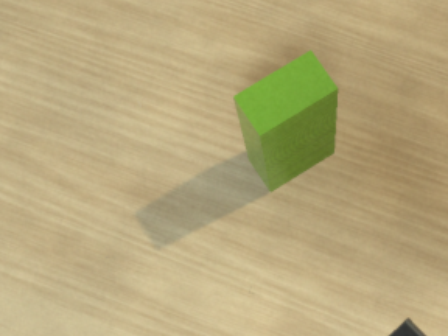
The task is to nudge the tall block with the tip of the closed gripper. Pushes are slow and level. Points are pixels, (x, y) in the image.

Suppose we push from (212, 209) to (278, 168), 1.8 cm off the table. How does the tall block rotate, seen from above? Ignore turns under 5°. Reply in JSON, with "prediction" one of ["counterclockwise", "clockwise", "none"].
{"prediction": "counterclockwise"}
